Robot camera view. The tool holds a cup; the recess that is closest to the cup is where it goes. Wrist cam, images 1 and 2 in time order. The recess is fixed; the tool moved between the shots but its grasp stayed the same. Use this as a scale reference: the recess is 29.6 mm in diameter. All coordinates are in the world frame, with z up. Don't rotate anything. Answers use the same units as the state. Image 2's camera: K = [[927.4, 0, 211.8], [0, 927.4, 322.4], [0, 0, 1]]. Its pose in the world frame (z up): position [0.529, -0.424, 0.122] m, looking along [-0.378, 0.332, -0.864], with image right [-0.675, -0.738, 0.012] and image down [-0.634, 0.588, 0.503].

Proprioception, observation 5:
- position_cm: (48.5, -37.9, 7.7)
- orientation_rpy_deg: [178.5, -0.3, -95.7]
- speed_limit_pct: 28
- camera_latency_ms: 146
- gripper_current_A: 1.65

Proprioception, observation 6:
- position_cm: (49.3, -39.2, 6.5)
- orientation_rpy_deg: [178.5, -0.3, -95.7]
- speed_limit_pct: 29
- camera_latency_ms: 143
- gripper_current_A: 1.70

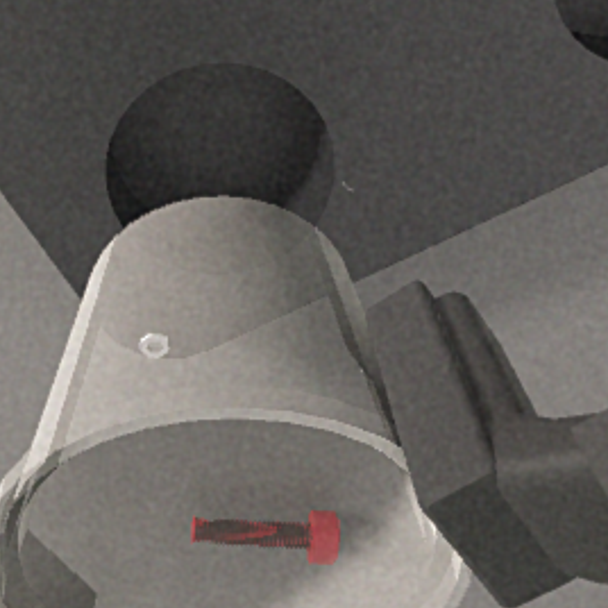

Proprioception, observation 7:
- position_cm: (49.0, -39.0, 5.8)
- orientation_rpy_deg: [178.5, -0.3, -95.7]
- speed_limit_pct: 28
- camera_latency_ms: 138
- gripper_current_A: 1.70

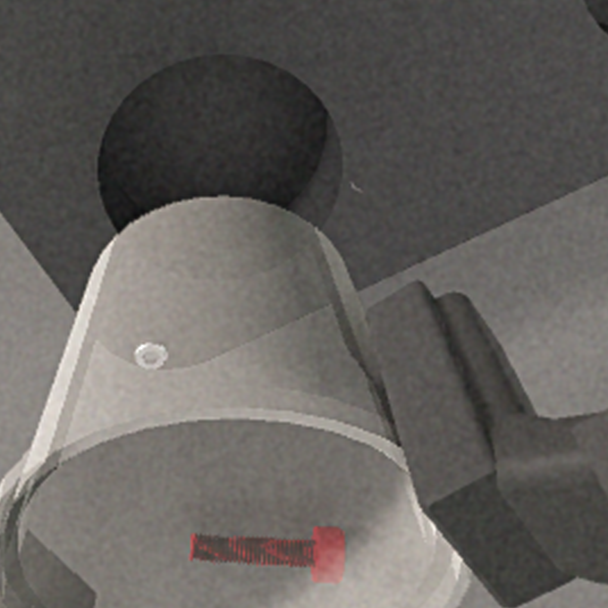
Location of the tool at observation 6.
(49.3, -39.2, 6.5)
